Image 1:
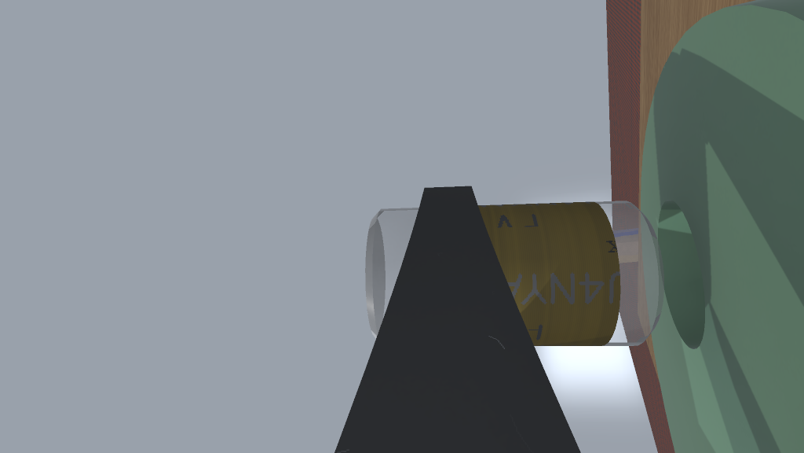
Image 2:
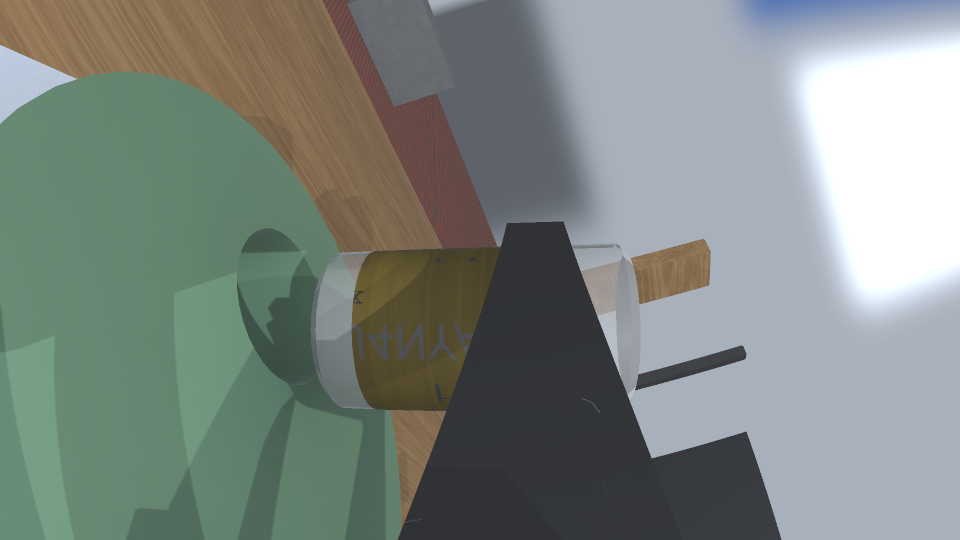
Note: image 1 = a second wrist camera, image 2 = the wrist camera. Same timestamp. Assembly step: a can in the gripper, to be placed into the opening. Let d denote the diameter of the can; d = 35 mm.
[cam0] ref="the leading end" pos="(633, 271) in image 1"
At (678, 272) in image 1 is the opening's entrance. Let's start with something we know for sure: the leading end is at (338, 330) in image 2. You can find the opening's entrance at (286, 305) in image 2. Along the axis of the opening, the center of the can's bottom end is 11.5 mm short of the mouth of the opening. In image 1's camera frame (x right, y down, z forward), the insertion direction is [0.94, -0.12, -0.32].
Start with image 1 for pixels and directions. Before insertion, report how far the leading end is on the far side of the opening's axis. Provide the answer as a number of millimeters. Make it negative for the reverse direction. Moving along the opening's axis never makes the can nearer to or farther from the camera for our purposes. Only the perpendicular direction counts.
-8
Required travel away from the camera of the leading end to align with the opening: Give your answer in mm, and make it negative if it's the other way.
8
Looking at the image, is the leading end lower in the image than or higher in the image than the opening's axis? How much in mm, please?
1 mm higher
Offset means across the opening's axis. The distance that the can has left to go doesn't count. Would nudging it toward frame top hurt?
Yes
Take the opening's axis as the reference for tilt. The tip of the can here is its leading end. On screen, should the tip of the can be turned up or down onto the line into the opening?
up
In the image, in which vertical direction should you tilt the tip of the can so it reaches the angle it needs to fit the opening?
Up
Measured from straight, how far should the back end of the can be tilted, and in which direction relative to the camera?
13°, away from the camera
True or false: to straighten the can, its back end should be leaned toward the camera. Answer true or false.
false
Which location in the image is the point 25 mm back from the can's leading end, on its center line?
(528, 273)
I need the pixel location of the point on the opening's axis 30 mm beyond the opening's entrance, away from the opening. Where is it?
(554, 281)
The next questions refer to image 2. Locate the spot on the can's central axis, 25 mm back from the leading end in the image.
(446, 329)
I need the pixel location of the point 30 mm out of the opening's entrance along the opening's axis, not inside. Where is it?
(402, 273)
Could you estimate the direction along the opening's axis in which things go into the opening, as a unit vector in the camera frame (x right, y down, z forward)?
[-0.95, 0.25, 0.16]
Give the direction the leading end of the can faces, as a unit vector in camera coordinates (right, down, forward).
[-0.99, 0.03, 0.11]
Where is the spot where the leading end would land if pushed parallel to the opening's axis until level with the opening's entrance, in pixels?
(297, 340)
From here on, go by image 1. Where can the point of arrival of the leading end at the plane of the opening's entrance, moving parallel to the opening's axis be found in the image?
(686, 267)
